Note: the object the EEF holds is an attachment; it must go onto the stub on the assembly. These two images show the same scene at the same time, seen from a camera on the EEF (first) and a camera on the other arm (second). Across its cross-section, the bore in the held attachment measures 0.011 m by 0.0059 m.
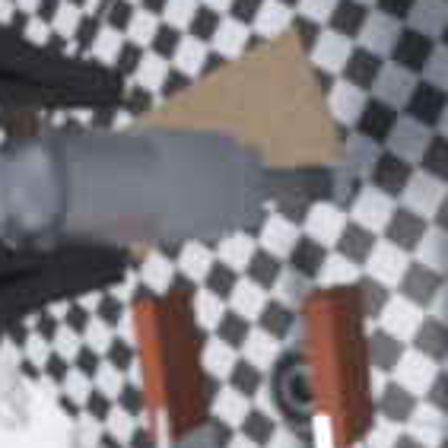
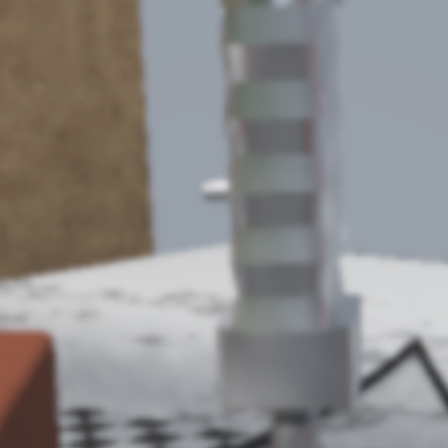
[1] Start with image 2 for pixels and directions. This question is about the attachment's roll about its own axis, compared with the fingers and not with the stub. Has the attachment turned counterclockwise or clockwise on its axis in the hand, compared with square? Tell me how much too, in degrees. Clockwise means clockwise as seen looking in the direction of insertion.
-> 0 degrees
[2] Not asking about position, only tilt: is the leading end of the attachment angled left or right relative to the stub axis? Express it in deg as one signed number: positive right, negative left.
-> 0
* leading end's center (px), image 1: [238, 184]
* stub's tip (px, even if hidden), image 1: [243, 184]
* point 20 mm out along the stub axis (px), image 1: [199, 185]
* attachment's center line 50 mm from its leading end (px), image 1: [113, 186]
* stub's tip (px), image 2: [295, 406]
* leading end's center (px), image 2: [294, 388]
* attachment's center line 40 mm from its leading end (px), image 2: [283, 16]
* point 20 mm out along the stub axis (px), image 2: [289, 227]
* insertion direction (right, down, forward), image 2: [0.03, 0.96, 0.27]
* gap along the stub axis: 2 mm
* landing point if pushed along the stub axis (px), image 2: [295, 406]
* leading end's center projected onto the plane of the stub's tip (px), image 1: [243, 184]
